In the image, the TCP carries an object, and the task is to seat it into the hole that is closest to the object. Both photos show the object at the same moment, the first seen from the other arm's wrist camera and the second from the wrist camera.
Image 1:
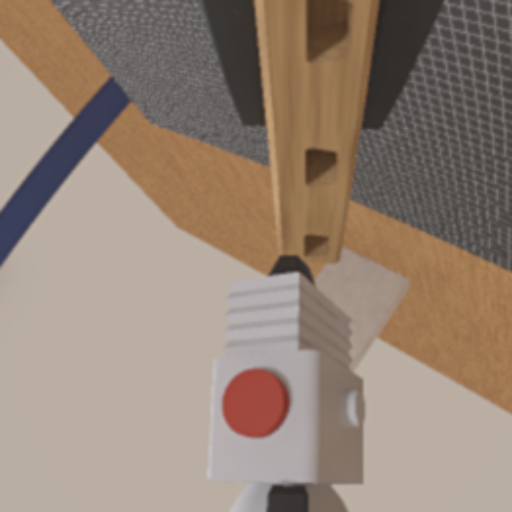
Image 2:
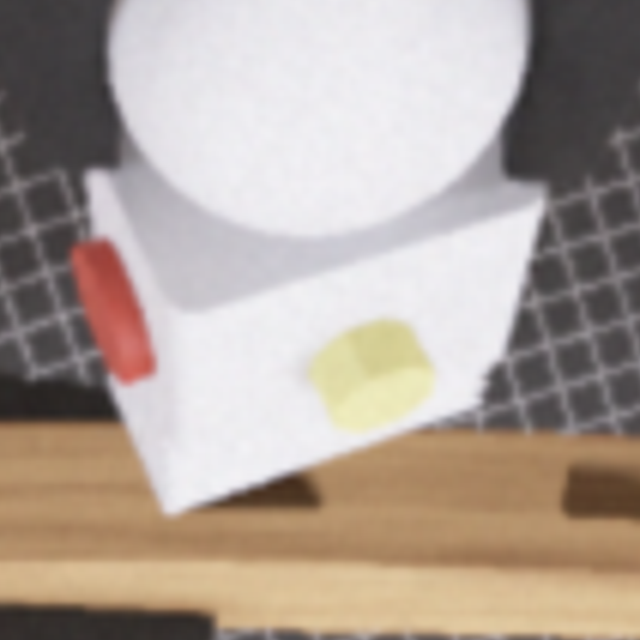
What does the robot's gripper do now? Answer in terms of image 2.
Turn the object 23 deg clockwise, as seen from its rear end. Shift the object 4.4 mm to the left and 5.8 mm further from the camera. Then push it straight in.
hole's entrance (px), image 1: (321,168)
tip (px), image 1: (295,262)
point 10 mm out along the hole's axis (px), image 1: (322,205)
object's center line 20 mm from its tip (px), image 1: (294,349)
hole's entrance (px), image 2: (248,479)
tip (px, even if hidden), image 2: (291,435)
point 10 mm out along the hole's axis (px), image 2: (249,438)
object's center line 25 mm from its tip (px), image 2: (301,304)
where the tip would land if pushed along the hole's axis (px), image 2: (285,526)
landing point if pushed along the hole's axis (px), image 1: (296,177)
